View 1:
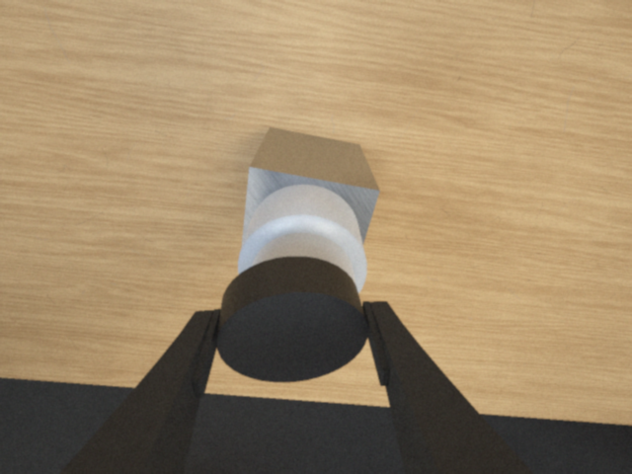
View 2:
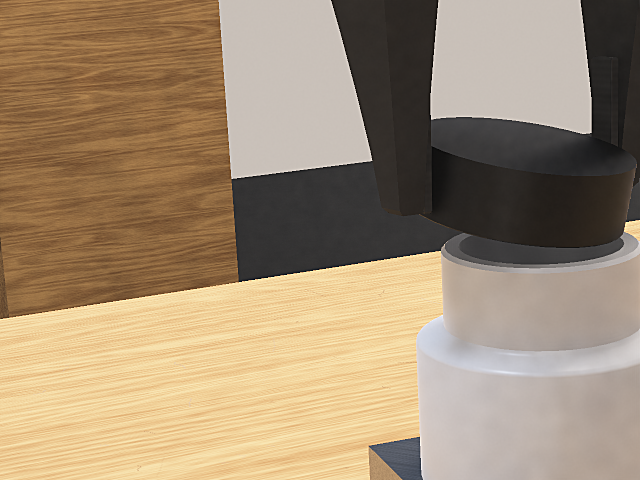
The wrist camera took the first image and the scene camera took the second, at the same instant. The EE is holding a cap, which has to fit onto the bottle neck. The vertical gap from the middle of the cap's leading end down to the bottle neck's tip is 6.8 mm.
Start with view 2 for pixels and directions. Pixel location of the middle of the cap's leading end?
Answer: [513, 212]

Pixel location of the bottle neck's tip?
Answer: [540, 243]

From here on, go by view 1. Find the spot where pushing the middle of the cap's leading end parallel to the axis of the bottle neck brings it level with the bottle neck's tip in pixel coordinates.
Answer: [292, 294]

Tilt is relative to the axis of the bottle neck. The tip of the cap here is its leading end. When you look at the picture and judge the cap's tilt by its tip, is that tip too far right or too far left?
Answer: The tip is too far left.

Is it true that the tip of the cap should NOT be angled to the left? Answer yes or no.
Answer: yes

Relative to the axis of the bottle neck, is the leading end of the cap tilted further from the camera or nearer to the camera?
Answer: nearer

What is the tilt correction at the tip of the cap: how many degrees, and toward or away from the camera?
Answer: 8° away from the camera

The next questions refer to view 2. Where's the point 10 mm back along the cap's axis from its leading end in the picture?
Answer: [520, 169]

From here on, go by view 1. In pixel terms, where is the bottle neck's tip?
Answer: [301, 305]

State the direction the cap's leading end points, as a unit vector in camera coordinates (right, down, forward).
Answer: [-0.12, -0.62, 0.77]

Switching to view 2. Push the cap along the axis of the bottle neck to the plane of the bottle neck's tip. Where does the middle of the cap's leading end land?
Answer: [513, 241]

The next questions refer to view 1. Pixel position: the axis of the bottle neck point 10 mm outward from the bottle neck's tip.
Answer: [300, 323]

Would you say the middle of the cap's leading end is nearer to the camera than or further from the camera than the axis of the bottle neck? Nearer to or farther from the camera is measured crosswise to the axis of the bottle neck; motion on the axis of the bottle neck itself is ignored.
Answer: nearer

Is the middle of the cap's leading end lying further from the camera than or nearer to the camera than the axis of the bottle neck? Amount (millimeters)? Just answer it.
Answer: 5.3 mm nearer

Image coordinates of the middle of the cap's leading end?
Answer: [291, 306]

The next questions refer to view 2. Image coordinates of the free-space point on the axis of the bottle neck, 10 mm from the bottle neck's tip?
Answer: [539, 200]

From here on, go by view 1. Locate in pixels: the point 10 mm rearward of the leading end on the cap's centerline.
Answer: [293, 328]

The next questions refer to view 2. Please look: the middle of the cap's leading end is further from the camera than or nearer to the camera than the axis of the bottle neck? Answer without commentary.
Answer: further

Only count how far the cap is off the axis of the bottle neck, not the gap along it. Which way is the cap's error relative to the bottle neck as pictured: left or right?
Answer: Left

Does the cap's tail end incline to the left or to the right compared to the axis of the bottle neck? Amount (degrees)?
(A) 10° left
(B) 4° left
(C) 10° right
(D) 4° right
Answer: C

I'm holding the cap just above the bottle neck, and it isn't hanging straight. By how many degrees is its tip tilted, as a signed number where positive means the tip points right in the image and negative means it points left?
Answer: -10°
